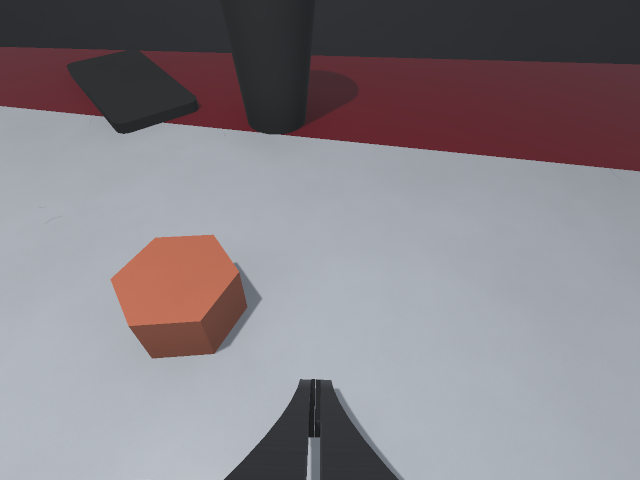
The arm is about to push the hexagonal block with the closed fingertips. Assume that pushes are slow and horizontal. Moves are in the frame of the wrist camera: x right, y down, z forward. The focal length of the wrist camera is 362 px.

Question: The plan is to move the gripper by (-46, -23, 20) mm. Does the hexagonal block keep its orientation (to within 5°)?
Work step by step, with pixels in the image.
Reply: The push goes from (315, 385) to (211, 315).
In the image, it goes mostly left.
The center of mass is at (183, 294). Projected to the push's height, it's at (186, 299).
The push's line passes through the center of mass.
Pushing left, through the center of mass, slides it with almost no turn.
Answer: Yes

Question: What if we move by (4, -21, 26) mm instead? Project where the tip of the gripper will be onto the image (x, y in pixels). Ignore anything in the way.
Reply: (325, 317)
